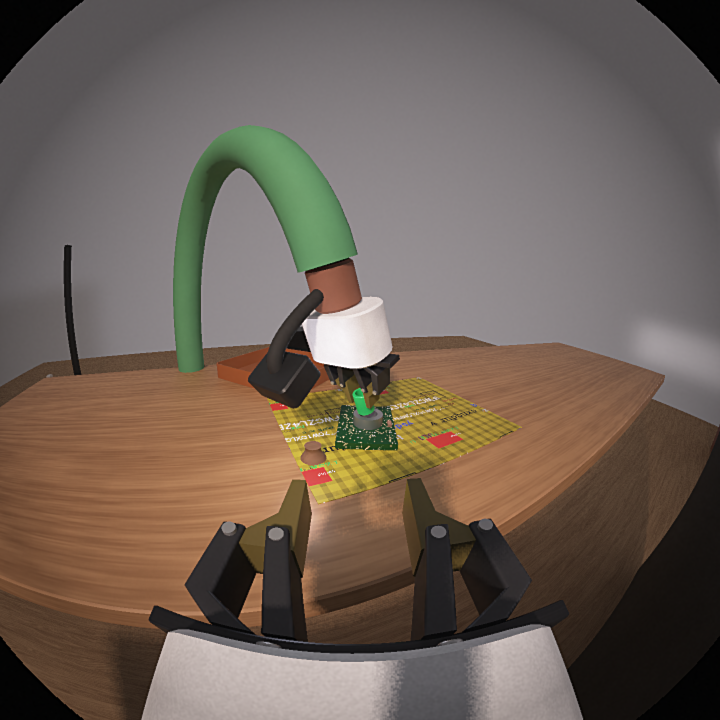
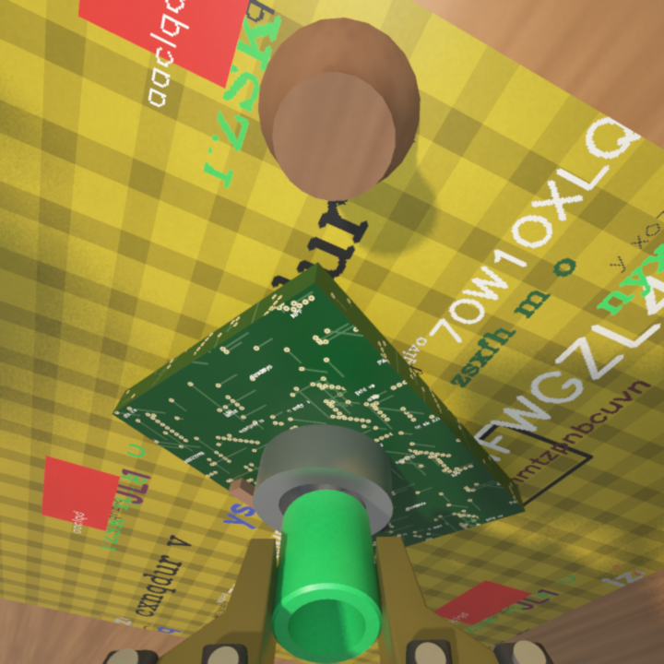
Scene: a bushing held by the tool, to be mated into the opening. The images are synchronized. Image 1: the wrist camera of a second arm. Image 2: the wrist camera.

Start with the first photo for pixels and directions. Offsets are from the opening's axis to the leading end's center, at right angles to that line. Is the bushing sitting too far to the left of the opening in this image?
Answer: Yes
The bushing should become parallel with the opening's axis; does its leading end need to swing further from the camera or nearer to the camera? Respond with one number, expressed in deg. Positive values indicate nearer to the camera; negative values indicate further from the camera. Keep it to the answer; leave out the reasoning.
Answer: 13
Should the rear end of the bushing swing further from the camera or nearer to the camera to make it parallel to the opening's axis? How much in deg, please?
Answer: 13° further
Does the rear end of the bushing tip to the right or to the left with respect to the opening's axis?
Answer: left
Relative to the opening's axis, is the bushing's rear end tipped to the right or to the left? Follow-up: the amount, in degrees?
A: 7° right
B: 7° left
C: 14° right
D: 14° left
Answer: D
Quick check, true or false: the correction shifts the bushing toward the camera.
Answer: False
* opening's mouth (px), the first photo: (368,413)
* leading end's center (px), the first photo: (366,409)
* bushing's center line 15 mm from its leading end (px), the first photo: (363,399)
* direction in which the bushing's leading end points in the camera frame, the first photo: [0.22, 0.87, 0.44]
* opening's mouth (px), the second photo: (322,508)
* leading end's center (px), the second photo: (326,525)
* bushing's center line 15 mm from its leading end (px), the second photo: (326,578)
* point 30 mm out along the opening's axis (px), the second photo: (311,644)
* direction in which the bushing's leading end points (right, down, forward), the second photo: [-0.02, -0.35, 0.94]
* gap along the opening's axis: 6 mm
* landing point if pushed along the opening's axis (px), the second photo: (327,502)
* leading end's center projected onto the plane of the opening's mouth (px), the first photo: (365,414)
